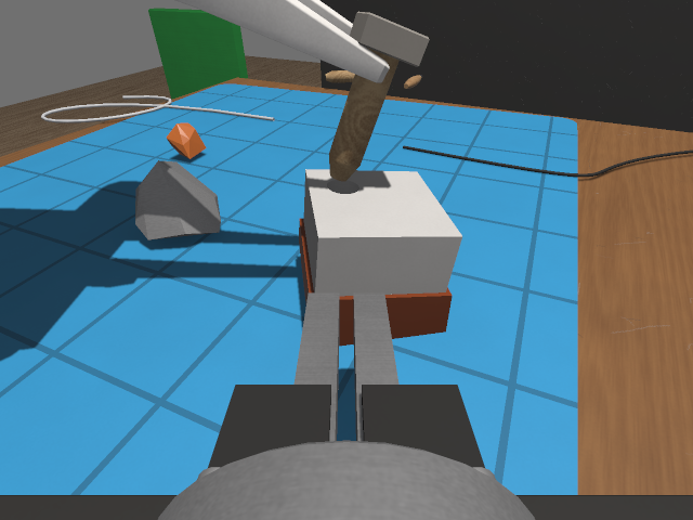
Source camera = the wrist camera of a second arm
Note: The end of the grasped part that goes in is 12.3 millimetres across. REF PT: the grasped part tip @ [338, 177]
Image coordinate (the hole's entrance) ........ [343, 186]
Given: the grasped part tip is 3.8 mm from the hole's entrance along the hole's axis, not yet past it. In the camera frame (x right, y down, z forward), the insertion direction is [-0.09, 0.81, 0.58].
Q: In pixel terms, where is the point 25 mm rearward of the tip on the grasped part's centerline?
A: [361, 111]
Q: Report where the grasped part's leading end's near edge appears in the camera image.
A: [338, 180]
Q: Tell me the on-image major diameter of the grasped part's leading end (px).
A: 17 px
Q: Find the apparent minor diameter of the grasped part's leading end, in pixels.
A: 5 px
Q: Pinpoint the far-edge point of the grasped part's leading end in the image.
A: [338, 175]
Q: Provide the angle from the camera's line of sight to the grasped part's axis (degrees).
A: 73 deg
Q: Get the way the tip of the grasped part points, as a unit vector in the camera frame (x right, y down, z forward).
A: [-0.33, 0.83, 0.45]
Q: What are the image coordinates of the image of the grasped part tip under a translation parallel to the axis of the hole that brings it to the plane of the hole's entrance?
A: [337, 186]
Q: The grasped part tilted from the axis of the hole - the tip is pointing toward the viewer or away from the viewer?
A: toward
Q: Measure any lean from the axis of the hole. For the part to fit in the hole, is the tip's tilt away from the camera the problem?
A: No
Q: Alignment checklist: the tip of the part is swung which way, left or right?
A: left
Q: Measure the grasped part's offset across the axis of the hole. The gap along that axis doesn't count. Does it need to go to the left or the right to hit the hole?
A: right
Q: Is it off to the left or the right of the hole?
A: left
